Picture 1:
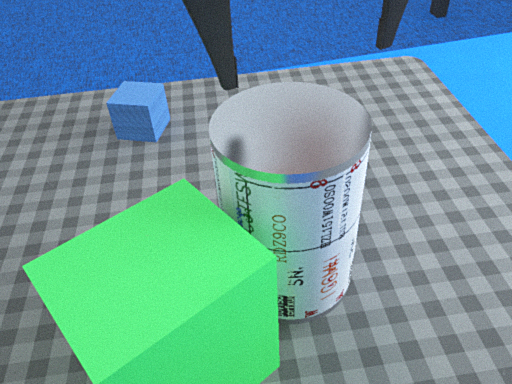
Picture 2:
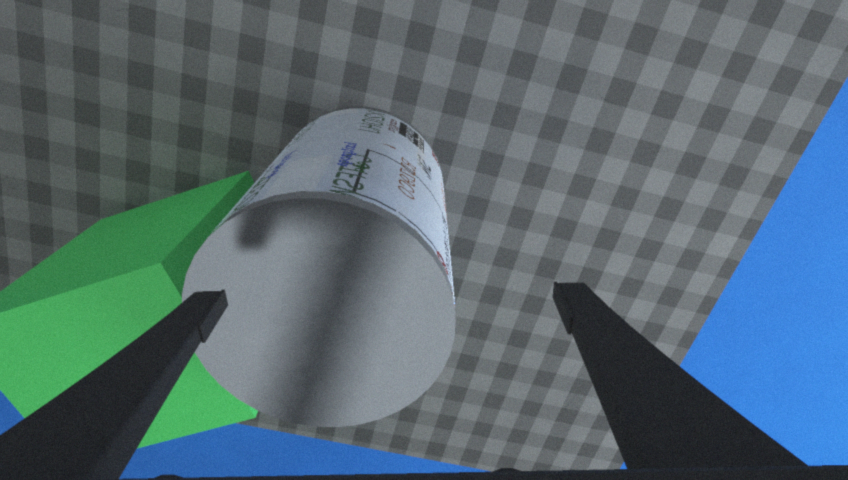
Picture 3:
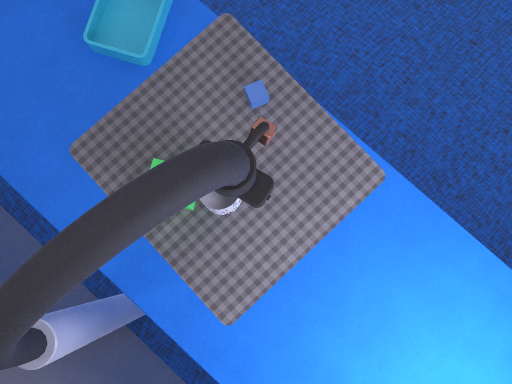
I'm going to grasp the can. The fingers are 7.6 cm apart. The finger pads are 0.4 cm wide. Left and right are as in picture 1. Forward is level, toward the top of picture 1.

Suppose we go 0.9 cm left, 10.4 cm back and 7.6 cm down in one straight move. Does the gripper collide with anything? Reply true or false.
true
